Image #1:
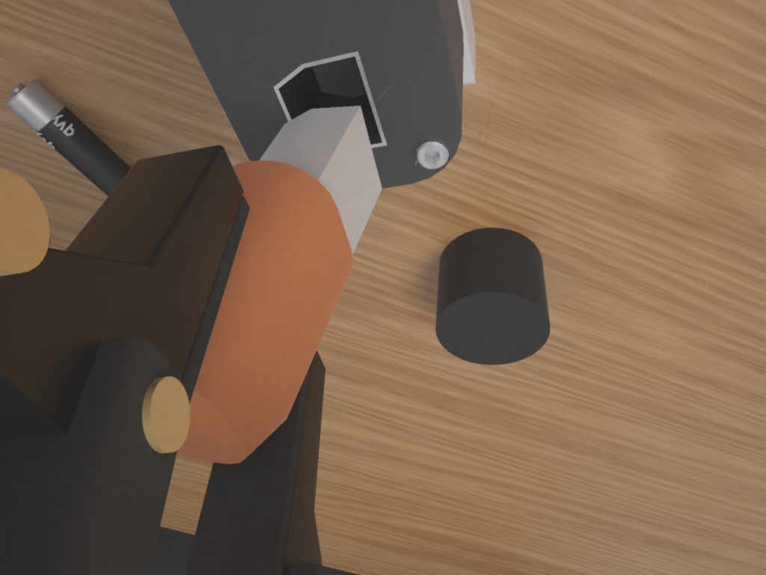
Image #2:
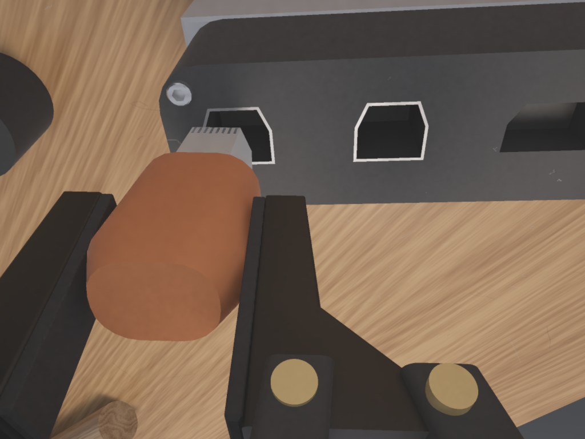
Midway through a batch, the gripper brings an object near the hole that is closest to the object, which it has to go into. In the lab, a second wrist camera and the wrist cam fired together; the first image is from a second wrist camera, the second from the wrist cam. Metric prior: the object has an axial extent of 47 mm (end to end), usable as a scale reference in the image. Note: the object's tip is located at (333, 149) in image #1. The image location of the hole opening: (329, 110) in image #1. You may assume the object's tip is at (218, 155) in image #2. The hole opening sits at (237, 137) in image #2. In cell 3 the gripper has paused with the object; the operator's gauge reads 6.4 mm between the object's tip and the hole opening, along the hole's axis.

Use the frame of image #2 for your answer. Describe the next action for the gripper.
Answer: Swing the object's rear end 2° right and 9° away from the camera, pivoting on its tip. Roll it 3° counterclockwise, as seen from its rear end. Move the object 0.3 cm right and 0.2 cm towards the camera. Then guide it straight in.
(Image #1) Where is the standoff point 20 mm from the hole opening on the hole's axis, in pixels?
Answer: (303, 188)
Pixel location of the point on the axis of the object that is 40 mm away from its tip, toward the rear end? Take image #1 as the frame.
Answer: (211, 363)
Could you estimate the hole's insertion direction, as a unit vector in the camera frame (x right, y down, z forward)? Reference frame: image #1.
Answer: [0.10, -0.72, 0.69]
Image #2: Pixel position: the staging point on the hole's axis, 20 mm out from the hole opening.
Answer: (223, 191)
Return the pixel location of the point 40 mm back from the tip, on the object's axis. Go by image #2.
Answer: (169, 269)
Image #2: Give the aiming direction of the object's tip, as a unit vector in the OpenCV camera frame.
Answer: [0.03, -0.51, 0.86]
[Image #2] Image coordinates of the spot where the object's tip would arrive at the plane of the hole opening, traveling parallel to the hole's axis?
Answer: (223, 140)
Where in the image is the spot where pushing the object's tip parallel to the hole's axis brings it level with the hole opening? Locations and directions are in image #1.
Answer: (339, 127)
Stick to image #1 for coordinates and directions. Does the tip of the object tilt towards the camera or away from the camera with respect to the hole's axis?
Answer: towards
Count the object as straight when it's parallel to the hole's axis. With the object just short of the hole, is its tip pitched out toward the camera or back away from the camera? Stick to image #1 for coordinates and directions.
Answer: Out toward the camera
